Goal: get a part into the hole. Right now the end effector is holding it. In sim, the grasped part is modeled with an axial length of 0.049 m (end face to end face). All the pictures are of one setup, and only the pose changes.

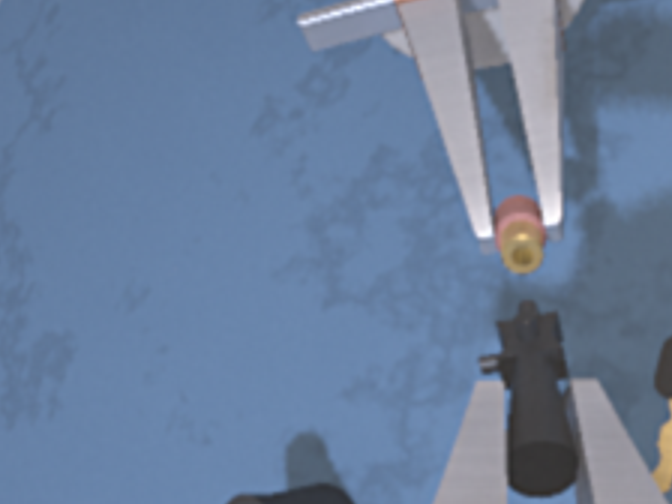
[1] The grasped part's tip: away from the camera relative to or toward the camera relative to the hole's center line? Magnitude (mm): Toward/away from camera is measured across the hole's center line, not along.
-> toward, 0.1 mm

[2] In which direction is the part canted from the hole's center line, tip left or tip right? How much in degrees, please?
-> 0°

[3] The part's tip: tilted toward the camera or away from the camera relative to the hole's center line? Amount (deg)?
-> 0°
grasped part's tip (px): [527, 308]
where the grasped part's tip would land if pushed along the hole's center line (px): [522, 255]
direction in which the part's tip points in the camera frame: [0.03, -0.49, 0.87]

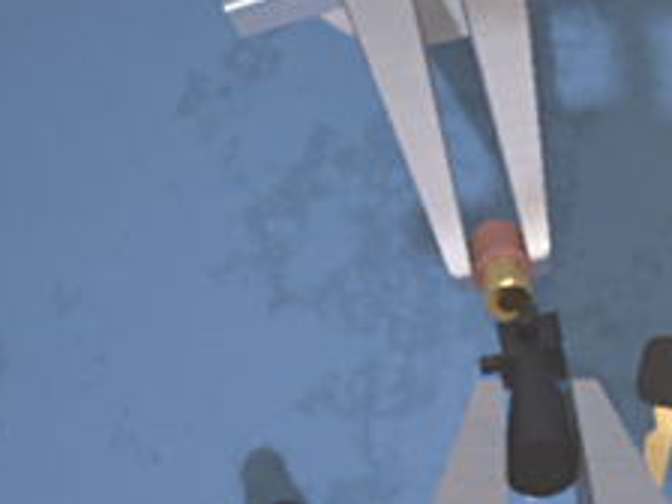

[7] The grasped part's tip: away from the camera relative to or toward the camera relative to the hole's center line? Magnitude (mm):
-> away, 2.4 mm

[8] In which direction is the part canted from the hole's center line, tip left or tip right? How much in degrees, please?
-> right, 4°

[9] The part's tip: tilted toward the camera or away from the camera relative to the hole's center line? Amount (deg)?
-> away, 7°
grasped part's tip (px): [527, 309]
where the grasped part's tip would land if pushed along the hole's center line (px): [526, 308]
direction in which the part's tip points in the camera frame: [0.03, -0.49, 0.87]

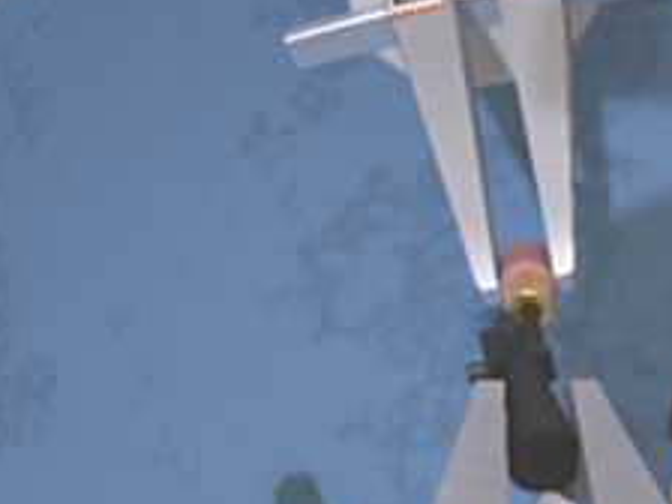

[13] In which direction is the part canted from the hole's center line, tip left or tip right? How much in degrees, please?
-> left, 6°

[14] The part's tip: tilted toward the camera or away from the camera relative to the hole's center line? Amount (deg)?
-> away, 4°
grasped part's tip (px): [506, 319]
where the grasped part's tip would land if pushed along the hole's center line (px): [506, 312]
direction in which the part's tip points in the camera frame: [-0.07, -0.42, 0.91]

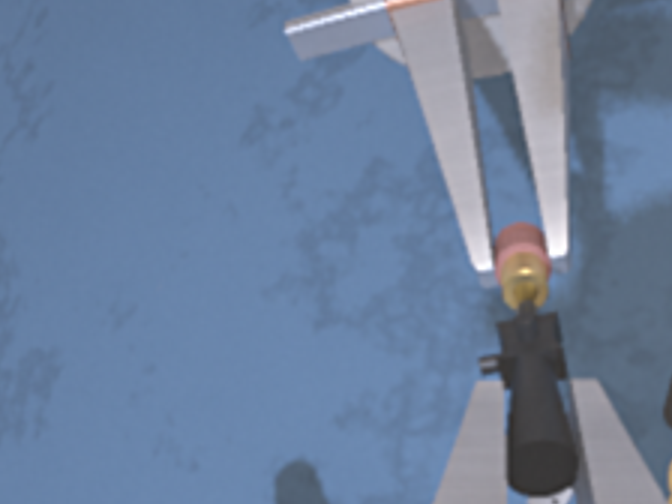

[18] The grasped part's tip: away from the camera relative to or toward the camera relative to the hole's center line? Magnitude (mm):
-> 0.0 mm

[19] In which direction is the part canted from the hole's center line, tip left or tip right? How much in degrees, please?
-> 0°

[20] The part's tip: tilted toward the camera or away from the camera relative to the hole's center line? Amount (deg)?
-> 0°
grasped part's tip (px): [527, 309]
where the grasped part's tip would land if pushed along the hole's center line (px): [525, 292]
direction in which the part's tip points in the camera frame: [0.03, -0.49, 0.87]

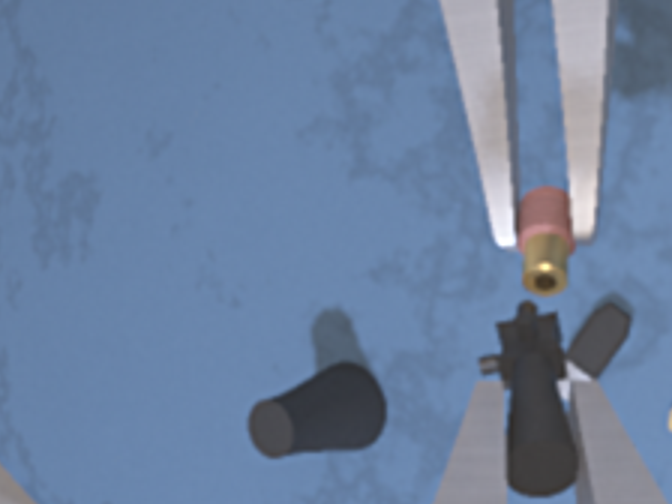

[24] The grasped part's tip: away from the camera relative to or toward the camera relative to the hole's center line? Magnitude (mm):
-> toward, 0.5 mm

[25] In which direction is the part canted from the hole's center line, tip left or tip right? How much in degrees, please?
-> left, 5°

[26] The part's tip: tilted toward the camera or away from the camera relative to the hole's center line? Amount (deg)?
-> away, 23°
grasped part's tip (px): [527, 309]
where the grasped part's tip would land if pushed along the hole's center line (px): [529, 280]
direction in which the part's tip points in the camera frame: [0.03, -0.49, 0.87]
